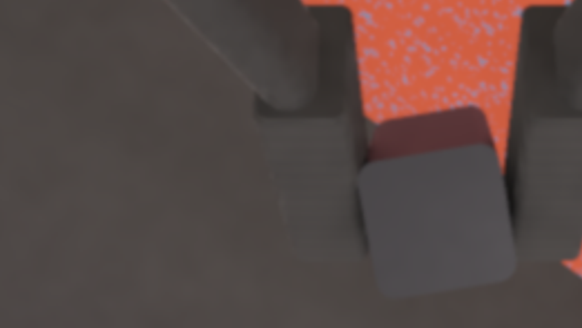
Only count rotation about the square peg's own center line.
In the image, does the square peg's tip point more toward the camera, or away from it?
Away
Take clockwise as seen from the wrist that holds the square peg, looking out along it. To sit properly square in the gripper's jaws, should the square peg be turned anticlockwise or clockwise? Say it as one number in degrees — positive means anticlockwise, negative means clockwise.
-10
